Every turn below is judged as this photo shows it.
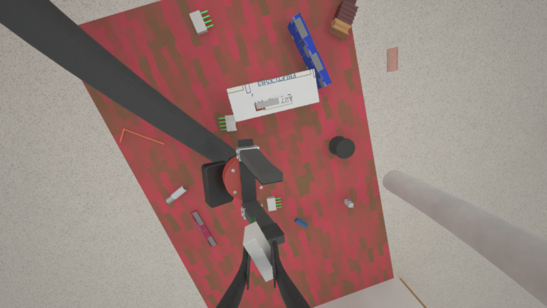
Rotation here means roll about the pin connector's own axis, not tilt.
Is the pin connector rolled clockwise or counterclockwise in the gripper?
counterclockwise
